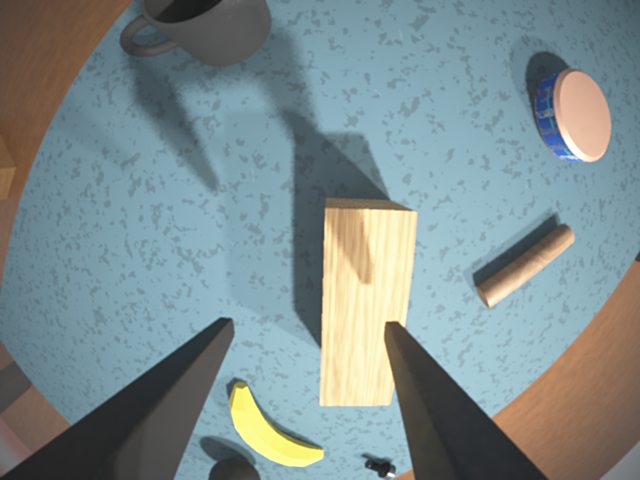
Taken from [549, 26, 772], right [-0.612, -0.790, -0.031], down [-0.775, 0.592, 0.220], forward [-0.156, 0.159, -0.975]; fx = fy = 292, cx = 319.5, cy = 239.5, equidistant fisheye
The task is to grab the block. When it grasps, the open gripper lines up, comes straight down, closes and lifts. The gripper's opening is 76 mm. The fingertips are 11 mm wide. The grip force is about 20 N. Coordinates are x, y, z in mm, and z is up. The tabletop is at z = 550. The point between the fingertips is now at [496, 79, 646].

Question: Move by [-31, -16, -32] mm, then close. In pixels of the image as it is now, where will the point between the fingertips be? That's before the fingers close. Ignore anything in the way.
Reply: [362, 323]

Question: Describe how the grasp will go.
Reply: It's held firmly, and lifts cleanly.
